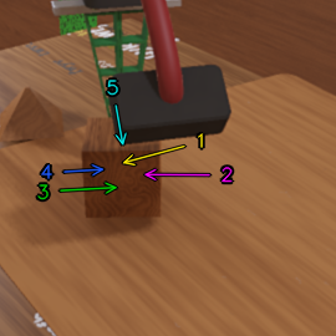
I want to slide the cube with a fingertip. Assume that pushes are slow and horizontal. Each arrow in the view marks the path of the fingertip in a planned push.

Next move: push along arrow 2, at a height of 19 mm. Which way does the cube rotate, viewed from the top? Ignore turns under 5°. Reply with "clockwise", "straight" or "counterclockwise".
straight

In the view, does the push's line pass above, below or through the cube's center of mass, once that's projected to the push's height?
Through it

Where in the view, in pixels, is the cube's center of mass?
(123, 166)

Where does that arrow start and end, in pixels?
From (209, 174) to (145, 174)
